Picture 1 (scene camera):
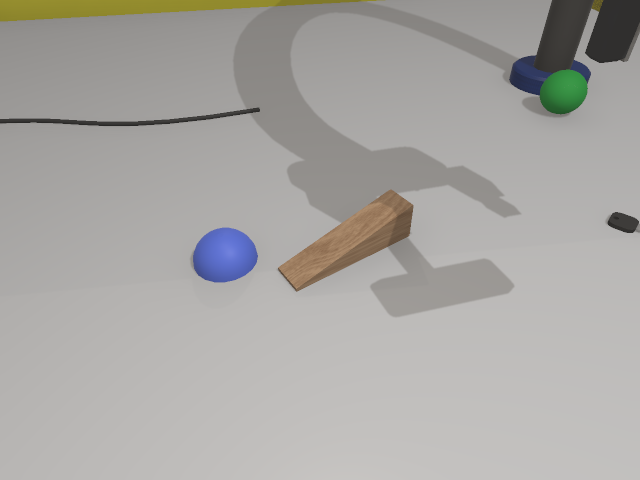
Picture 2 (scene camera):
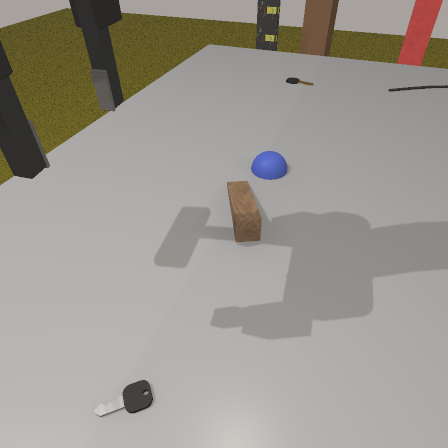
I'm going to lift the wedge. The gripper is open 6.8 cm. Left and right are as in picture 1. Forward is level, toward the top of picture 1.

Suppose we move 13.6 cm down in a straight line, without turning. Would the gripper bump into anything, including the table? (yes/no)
no
